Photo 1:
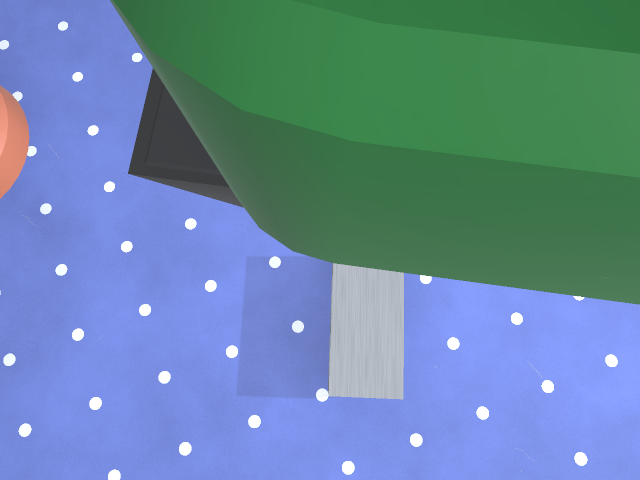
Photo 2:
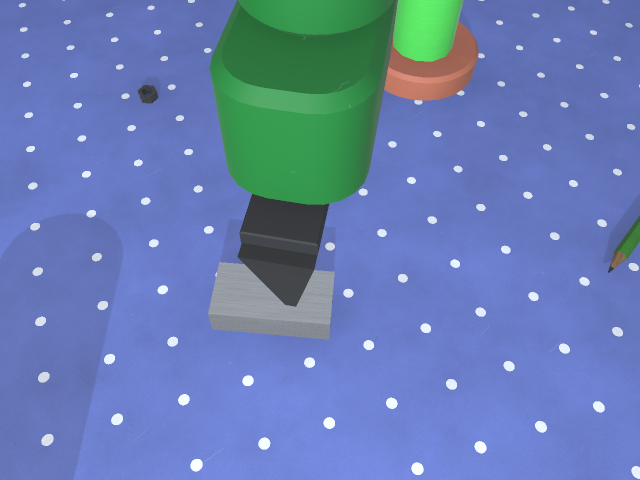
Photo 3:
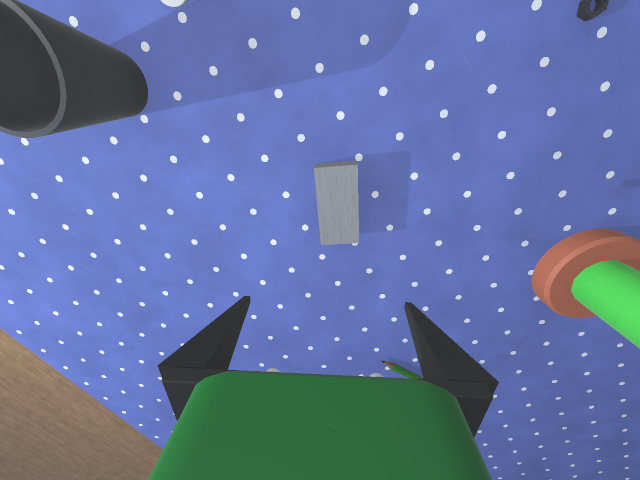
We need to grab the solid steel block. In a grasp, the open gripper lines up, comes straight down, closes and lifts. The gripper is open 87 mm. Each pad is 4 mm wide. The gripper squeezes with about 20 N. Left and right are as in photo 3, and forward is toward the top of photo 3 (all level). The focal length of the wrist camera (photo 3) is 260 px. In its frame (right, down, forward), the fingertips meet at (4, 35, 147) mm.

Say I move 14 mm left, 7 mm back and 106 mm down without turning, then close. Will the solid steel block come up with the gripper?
No

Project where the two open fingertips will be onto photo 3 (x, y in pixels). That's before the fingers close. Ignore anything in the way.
(268, 233) and (360, 236)

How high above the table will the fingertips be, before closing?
5 mm
